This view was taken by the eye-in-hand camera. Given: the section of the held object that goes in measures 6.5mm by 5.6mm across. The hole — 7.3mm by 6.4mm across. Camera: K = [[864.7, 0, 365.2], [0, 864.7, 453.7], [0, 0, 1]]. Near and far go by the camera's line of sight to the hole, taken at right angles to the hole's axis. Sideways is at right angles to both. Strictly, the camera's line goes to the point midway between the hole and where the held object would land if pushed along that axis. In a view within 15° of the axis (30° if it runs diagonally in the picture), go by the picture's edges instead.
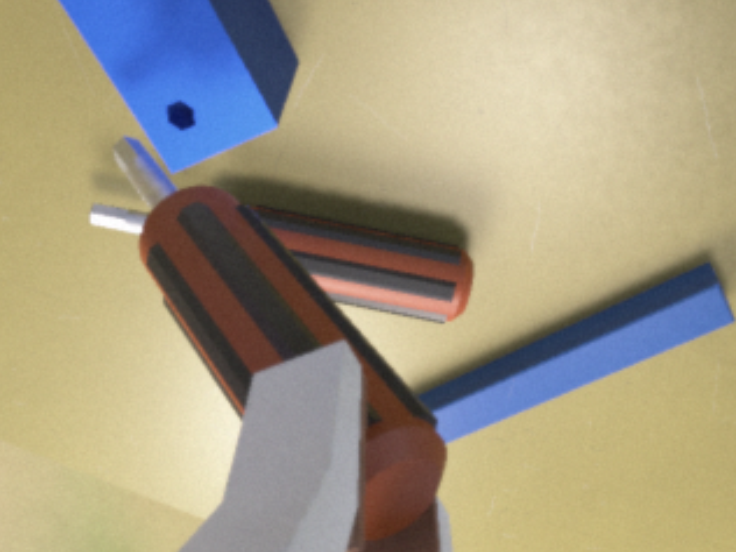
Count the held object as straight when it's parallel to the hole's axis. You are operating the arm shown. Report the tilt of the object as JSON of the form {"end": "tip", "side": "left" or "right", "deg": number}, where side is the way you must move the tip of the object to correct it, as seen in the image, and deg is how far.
{"end": "tip", "side": "right", "deg": 28.5}

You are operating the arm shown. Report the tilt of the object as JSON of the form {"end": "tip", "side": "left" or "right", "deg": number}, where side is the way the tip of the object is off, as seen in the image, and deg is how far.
{"end": "tip", "side": "left", "deg": 28.5}

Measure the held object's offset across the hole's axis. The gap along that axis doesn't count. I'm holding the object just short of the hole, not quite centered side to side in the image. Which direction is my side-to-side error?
Leftward.

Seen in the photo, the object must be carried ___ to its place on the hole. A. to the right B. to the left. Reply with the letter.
A

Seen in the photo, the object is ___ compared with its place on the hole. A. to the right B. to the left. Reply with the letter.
B
